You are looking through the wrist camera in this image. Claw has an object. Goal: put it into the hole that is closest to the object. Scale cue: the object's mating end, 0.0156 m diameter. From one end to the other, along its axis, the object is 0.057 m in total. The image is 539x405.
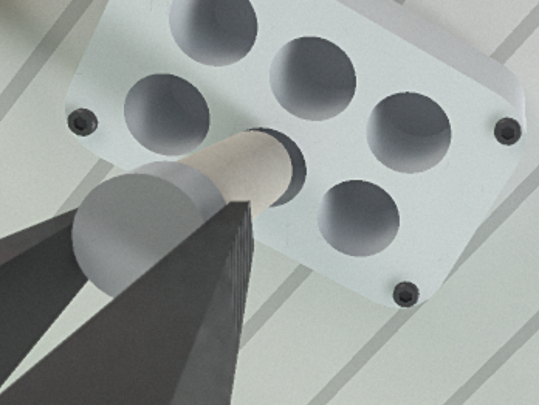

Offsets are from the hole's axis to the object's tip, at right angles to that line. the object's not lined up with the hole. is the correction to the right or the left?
to the right
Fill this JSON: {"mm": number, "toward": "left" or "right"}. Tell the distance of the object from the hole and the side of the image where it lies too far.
{"mm": 1.0, "toward": "left"}
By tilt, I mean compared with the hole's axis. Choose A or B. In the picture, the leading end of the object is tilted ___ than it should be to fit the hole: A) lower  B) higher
A
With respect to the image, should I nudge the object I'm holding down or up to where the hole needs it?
down
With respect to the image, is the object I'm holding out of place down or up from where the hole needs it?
up
